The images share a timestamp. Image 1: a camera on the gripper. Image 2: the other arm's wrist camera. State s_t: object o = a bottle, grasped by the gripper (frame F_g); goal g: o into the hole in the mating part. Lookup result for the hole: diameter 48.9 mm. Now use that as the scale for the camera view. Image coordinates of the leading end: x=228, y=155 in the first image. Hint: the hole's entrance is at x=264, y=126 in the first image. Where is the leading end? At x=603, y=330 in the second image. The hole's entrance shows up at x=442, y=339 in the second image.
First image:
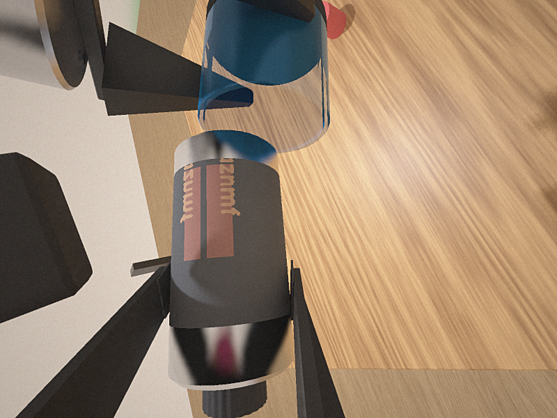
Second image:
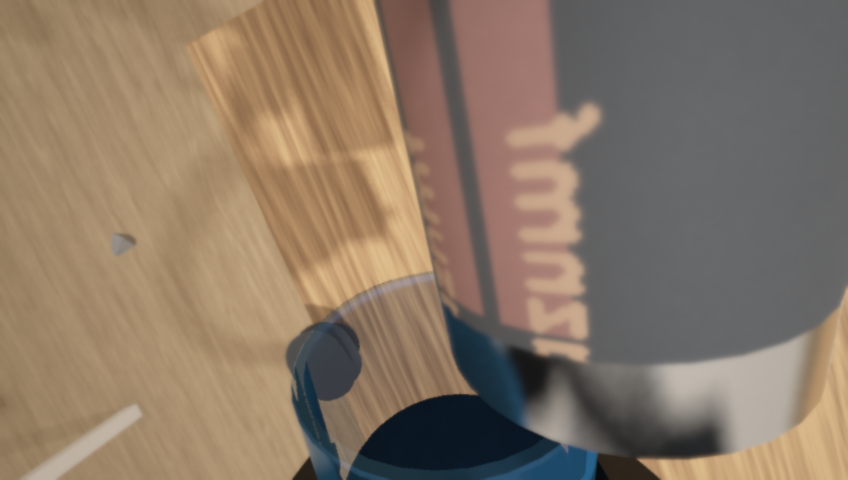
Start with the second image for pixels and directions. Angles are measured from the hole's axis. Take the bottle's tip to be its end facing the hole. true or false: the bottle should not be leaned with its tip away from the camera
false

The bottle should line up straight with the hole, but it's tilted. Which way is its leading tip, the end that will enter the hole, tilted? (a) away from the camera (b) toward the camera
b

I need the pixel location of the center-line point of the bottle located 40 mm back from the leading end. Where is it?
x=589, y=48

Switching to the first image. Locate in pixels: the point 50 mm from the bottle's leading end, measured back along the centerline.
x=231, y=261

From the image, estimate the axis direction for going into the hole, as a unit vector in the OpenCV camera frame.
[0.01, -0.98, 0.21]

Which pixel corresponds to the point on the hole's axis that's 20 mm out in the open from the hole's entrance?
x=263, y=172

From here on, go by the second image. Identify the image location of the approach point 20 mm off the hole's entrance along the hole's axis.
x=430, y=238

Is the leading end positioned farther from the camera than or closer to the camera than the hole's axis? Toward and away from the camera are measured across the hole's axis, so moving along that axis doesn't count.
closer

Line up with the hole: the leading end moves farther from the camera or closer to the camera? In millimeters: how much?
farther, 2 mm

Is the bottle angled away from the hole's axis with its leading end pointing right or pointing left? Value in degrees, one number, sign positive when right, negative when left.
6

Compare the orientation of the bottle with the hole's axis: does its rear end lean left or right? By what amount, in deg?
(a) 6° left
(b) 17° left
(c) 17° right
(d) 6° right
a

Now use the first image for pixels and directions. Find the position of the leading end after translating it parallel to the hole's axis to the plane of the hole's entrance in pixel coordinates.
x=228, y=146

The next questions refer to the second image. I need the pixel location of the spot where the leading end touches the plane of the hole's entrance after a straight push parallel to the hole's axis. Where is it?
x=601, y=353
